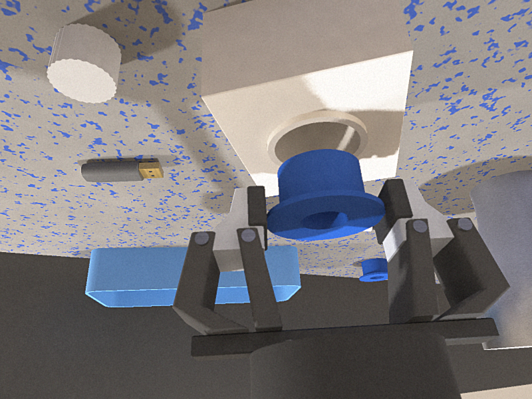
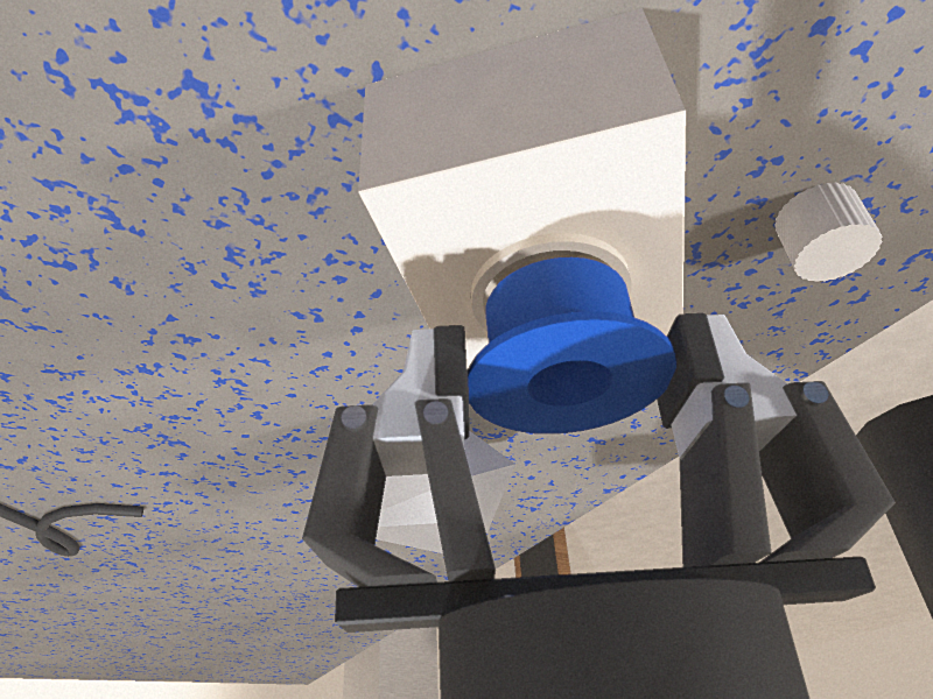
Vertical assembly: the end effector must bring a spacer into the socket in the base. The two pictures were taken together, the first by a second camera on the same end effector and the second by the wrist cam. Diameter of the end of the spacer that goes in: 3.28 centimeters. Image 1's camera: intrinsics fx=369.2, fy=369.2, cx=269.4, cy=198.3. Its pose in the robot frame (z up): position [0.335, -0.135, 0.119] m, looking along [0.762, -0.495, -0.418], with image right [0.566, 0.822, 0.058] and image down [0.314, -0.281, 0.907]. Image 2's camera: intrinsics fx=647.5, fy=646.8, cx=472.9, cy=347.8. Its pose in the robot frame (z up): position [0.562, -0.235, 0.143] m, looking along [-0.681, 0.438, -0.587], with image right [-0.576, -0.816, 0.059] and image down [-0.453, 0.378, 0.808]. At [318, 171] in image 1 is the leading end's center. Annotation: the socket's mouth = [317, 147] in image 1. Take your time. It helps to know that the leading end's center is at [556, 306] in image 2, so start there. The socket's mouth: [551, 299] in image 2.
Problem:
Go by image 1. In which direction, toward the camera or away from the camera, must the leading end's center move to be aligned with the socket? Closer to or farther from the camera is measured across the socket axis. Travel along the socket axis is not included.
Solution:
Toward

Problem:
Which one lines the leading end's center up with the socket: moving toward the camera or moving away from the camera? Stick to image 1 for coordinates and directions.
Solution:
Toward
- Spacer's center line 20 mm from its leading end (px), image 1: [324, 218]
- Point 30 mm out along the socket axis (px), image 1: [326, 218]
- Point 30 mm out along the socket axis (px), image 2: [569, 404]
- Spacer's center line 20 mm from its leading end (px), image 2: [569, 379]
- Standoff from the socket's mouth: 7.3 mm
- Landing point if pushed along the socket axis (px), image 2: [552, 282]
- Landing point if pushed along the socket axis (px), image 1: [316, 155]

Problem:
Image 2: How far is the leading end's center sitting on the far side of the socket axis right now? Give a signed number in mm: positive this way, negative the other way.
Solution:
-5.9

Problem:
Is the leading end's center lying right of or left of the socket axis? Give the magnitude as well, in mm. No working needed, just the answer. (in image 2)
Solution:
Right, 0.9 mm

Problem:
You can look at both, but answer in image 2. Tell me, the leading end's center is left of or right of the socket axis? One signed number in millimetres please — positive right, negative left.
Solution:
+0.9
